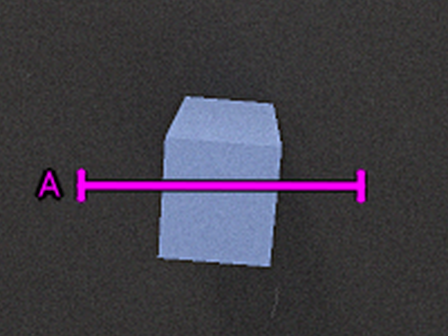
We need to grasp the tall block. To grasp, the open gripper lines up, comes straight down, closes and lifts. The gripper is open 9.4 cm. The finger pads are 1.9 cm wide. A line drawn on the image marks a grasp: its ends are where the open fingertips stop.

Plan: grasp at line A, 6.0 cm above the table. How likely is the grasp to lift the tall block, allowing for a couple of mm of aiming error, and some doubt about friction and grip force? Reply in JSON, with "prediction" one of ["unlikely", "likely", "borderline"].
{"prediction": "likely"}
